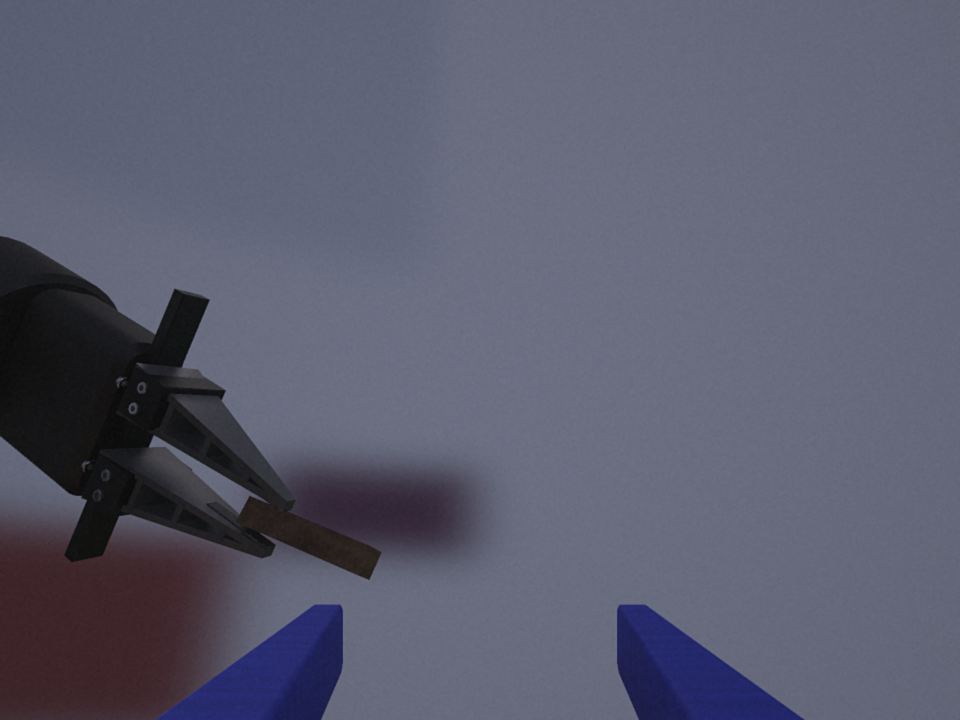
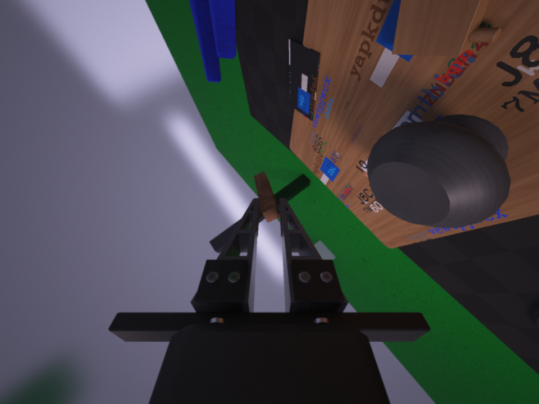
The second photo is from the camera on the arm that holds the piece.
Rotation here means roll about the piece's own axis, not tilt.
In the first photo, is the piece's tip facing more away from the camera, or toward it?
toward

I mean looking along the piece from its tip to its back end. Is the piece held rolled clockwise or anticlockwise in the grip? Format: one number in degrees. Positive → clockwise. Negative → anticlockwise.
23.2

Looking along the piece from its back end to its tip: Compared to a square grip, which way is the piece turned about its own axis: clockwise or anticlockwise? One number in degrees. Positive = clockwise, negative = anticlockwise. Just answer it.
-23.2
